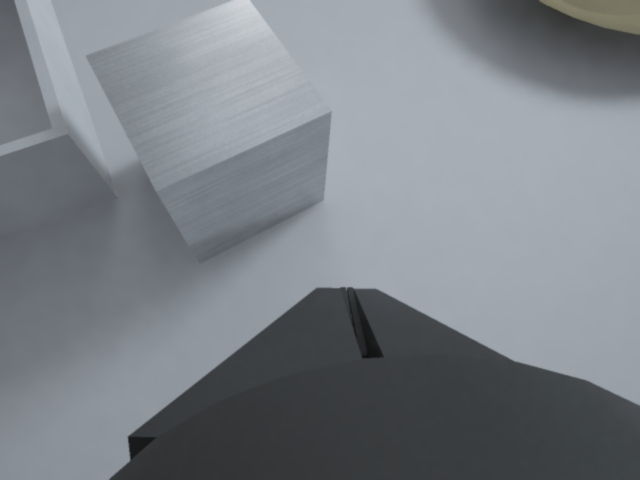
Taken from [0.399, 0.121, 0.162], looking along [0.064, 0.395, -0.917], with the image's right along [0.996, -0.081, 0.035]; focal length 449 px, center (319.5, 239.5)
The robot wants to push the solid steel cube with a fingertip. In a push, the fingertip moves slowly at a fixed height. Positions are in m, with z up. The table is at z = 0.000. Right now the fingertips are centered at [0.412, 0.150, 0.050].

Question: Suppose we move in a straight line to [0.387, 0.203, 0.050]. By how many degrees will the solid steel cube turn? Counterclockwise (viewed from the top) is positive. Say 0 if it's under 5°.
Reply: 0

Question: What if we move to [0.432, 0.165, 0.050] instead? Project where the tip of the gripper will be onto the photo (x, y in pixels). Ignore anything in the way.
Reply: [411, 249]

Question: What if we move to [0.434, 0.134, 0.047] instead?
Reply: [439, 367]
